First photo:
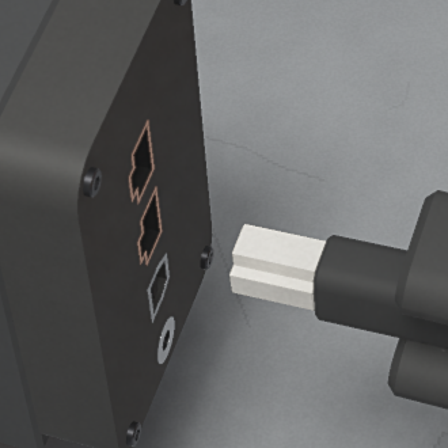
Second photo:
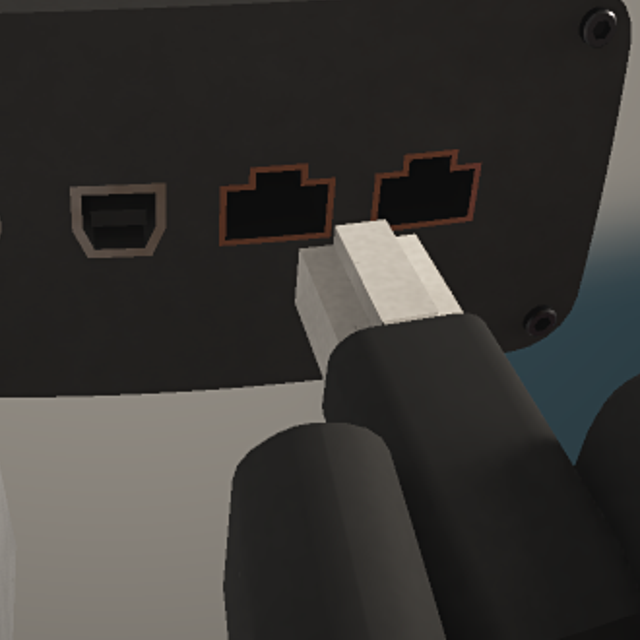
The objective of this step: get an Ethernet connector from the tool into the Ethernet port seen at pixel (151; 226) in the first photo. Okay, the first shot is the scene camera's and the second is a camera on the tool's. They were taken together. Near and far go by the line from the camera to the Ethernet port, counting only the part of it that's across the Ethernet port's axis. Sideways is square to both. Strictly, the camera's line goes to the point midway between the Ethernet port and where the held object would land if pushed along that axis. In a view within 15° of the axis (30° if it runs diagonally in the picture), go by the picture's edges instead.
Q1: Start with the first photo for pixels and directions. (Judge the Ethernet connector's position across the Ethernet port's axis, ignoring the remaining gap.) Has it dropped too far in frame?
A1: Yes

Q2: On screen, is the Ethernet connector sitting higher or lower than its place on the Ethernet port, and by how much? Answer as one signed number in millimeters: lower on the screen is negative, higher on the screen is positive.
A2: -2 mm

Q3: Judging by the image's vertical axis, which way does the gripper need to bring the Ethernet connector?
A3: Up

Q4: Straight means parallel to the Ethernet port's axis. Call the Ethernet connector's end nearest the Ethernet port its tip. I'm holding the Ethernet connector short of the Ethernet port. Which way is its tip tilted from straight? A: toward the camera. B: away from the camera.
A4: B

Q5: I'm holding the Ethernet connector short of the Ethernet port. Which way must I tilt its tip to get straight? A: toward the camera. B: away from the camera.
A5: A

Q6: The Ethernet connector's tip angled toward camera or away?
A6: away

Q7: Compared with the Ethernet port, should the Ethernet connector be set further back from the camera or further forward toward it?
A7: Further back

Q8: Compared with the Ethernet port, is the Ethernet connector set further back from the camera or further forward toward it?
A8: Further forward

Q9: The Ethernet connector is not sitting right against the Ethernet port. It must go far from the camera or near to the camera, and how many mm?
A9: Far from the camera, by 6 mm.
